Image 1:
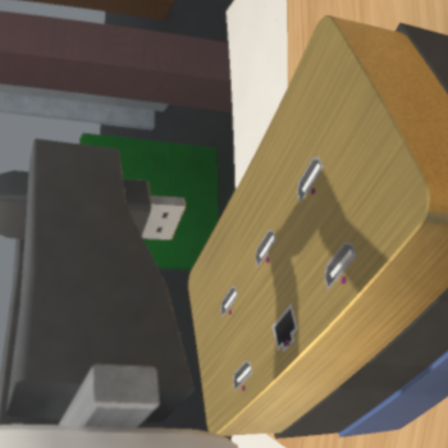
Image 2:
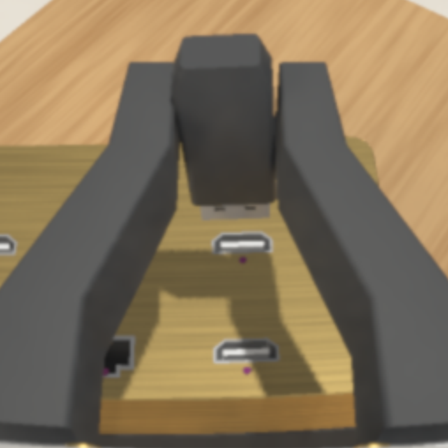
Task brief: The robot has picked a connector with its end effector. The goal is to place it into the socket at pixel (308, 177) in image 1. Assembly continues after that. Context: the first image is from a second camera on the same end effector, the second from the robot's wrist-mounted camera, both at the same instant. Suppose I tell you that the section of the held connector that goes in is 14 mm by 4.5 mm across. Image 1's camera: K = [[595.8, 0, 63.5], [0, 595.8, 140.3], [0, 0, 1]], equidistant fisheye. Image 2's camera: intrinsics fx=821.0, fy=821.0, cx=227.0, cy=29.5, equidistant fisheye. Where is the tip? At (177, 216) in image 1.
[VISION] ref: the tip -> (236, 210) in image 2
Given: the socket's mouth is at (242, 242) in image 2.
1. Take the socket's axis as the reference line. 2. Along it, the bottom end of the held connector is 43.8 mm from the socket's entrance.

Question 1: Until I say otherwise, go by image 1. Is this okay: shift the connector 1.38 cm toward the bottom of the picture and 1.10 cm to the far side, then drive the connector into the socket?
No. That move goes the wrong way. Move the connector 1.38 cm toward the top of the picture and 1.10 cm to the far side. Then push it straight in.
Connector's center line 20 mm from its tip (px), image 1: (100, 211)
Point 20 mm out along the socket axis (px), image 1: (248, 171)
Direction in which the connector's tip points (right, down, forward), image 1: [0.99, 0.08, 0.08]
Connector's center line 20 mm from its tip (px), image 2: (230, 154)
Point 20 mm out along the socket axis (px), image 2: (241, 201)
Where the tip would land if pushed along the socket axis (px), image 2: (238, 302)
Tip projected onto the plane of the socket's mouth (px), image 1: (323, 227)

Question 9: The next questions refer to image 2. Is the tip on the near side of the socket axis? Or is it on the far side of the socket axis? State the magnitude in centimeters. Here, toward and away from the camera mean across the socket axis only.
1.76 cm to the near side

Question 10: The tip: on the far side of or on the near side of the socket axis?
Near side

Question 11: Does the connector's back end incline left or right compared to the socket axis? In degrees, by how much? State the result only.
2° left

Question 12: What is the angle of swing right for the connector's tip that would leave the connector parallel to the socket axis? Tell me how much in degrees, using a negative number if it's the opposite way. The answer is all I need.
-2
